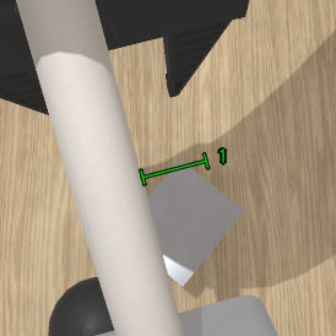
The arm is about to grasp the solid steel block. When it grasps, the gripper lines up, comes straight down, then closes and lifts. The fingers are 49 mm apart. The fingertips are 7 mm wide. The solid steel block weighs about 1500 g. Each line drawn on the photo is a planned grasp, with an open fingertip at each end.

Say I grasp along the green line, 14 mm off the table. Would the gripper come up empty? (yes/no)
yes
